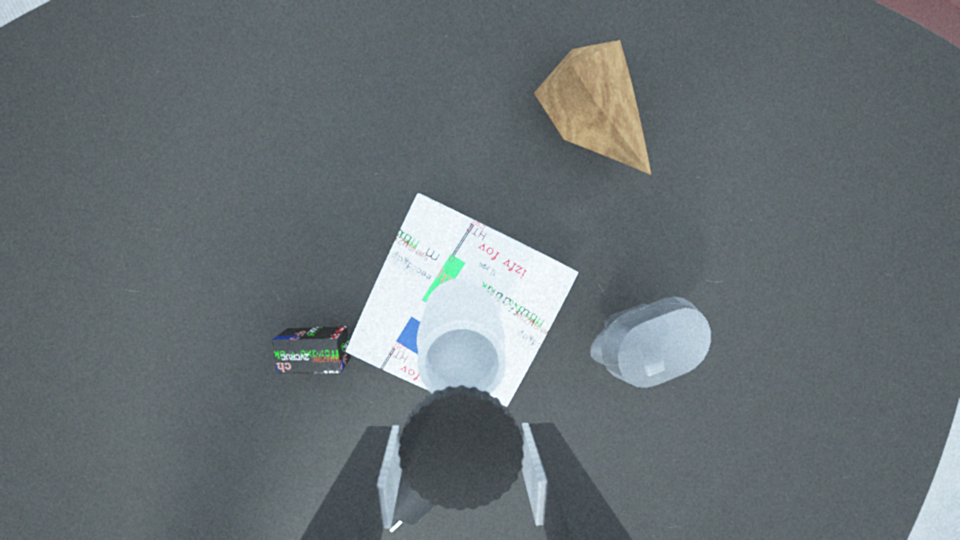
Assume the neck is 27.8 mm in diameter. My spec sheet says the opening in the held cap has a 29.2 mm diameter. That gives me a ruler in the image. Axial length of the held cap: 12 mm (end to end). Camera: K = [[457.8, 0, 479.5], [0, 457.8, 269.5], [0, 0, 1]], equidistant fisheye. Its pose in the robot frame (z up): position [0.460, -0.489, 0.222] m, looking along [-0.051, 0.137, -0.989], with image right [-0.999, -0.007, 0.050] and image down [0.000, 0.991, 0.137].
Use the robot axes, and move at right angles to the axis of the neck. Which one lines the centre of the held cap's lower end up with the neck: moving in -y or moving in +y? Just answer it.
-y
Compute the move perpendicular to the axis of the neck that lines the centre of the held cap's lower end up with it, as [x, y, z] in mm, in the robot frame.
[-0.7, -19.2, 0.0]
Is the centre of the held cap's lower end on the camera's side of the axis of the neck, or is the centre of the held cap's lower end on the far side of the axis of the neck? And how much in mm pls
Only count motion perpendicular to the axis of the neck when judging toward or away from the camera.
far side, 19.2 mm
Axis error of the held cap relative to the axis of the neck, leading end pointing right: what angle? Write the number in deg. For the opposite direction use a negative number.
-1
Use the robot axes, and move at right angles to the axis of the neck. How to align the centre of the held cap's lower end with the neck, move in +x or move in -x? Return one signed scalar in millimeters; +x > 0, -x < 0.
-0.7
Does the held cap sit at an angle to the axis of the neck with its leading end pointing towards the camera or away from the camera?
away
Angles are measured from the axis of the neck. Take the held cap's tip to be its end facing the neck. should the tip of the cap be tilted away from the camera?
no
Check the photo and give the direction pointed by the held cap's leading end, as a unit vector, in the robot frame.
[0.01, 0.18, -0.98]
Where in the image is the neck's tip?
[462, 364]
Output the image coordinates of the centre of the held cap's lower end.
[460, 441]
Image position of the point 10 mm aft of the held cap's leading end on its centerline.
[461, 452]
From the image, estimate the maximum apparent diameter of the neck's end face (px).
86 px
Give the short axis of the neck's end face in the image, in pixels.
80 px
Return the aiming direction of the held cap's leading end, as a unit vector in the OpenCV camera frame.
[-0.06, 0.04, 1.00]
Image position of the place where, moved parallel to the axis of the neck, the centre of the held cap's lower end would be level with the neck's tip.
[460, 419]
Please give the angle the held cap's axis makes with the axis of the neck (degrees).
10°
